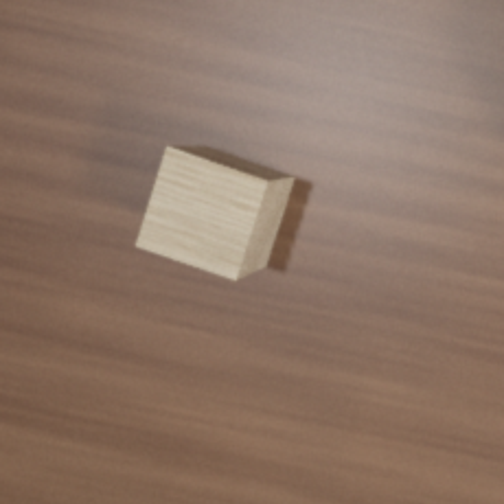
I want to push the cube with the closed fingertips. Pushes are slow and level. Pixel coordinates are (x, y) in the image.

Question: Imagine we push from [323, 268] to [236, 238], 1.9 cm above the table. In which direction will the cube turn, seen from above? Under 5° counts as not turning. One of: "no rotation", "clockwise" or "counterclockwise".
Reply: clockwise
